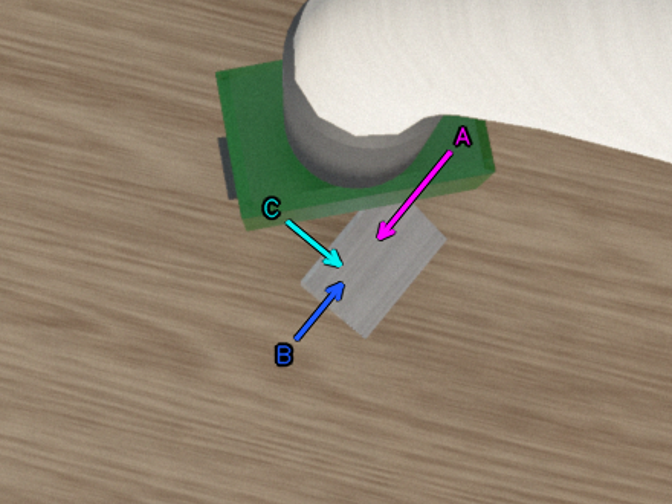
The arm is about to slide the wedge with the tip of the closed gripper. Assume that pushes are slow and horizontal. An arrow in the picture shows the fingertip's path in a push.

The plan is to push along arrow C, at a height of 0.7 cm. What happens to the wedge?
It slides, and turns counterclockwise by about 30° (seen from above).
